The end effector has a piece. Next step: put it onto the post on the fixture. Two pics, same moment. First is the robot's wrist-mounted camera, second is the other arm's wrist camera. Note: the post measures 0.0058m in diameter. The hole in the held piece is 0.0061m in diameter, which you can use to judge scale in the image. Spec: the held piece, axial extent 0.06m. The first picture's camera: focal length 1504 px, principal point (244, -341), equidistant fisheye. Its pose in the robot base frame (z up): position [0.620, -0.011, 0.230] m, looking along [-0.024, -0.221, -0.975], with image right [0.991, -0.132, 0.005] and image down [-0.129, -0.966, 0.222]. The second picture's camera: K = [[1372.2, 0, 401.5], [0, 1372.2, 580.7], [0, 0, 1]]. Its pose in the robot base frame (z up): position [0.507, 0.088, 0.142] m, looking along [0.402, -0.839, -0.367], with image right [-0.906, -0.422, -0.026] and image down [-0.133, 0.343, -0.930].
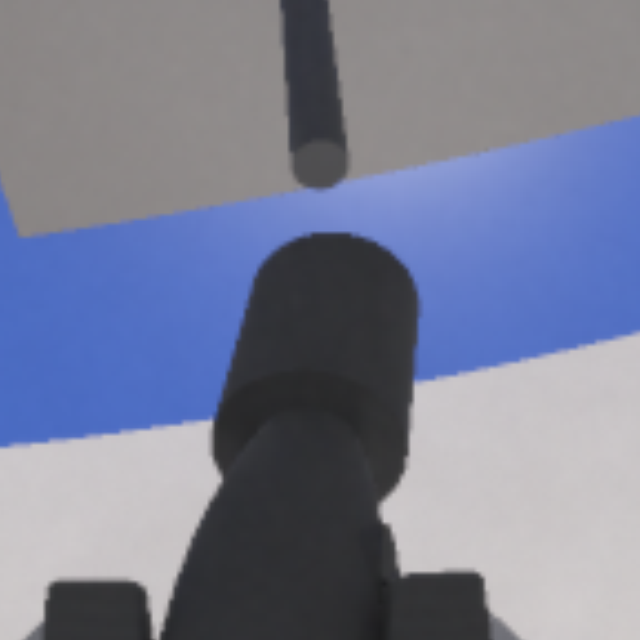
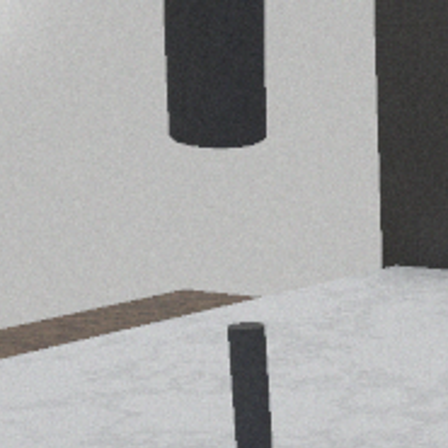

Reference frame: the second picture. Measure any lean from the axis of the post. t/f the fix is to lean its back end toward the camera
false

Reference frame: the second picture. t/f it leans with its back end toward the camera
true

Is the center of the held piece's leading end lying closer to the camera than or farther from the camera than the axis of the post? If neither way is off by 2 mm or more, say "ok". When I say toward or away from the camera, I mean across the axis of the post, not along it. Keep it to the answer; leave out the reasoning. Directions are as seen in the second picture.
Closer
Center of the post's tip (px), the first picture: (320, 165)
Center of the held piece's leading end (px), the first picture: (334, 303)
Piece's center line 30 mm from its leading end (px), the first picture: (292, 534)
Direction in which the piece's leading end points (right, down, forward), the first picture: [0.14, -0.12, 0.98]
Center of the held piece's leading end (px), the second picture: (217, 137)
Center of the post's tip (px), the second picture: (246, 325)
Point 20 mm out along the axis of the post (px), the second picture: (236, 190)
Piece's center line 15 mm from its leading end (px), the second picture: (214, 25)
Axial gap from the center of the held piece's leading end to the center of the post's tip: 28 mm
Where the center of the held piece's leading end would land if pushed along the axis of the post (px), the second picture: (231, 330)
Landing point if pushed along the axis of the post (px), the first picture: (318, 132)

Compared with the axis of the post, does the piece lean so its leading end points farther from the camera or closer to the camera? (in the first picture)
Farther

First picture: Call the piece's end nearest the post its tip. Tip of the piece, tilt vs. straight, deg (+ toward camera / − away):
-7°
